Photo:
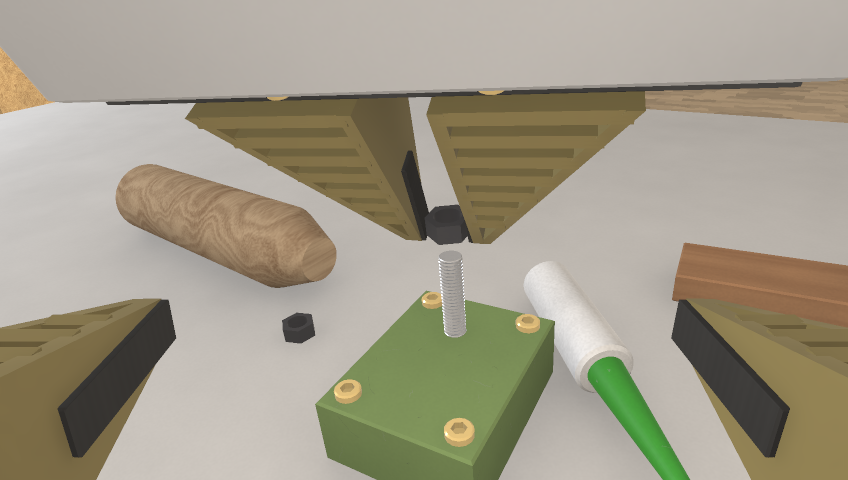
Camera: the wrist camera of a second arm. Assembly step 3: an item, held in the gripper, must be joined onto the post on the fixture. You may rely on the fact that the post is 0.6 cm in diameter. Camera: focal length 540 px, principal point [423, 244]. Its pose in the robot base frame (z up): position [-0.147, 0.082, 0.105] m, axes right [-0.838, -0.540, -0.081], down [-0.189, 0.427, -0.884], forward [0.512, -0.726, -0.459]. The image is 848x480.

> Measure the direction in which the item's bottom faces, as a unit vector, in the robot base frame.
[0.04, -0.11, -0.99]
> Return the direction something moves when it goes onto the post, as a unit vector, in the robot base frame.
[0.00, 0.00, -1.00]
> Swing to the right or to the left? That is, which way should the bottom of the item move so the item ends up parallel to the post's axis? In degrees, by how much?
1° left
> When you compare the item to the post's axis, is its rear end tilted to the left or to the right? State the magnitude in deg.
1° left
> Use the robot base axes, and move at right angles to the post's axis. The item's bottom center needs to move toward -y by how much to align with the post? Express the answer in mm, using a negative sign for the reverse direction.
-1.4
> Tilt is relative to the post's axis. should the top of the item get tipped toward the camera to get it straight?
no
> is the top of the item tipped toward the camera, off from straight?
yes
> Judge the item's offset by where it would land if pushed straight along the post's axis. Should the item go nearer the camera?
Yes
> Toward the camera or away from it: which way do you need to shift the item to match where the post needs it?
Toward
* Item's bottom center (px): [449, 233]
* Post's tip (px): [450, 255]
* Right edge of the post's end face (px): [462, 255]
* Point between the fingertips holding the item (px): [449, 231]
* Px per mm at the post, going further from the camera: 2.0
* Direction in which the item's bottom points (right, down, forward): [0.11, 0.82, 0.56]
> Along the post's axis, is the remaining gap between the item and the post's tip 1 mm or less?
No
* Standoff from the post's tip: 5.3 mm
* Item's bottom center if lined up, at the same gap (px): [448, 236]
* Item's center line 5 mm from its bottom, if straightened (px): [448, 214]
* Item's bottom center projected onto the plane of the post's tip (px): [450, 252]
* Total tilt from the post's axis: 7°
